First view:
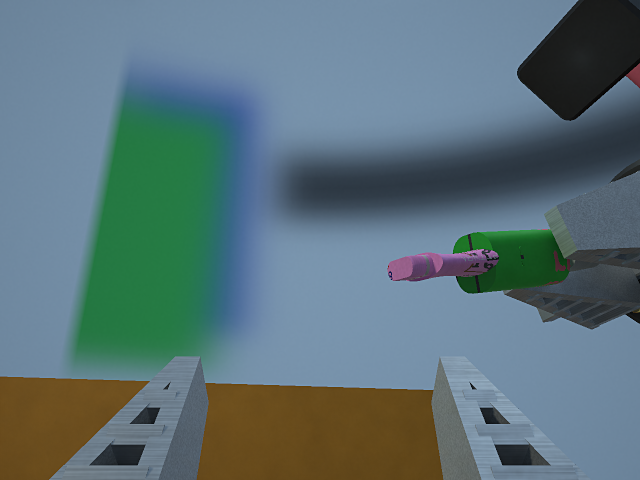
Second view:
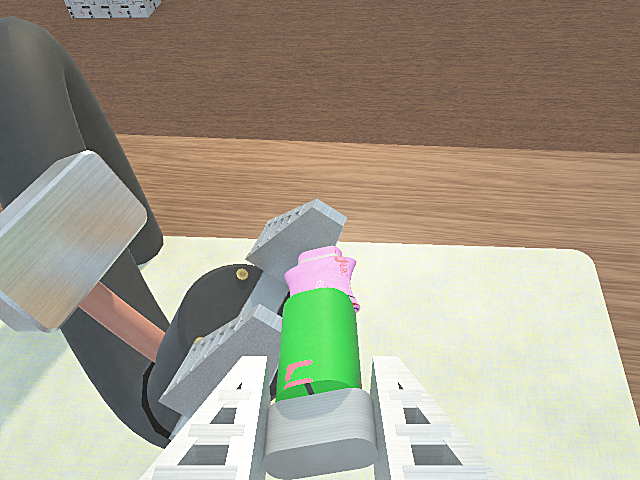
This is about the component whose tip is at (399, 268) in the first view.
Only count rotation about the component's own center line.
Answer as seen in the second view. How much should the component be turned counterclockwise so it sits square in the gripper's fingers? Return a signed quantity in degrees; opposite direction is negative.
-16

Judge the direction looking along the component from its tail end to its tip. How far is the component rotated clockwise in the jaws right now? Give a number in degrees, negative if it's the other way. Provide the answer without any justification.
-16

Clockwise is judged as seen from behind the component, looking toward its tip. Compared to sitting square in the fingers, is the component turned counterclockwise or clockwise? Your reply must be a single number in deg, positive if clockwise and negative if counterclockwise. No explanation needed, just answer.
-16

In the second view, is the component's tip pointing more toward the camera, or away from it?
Away
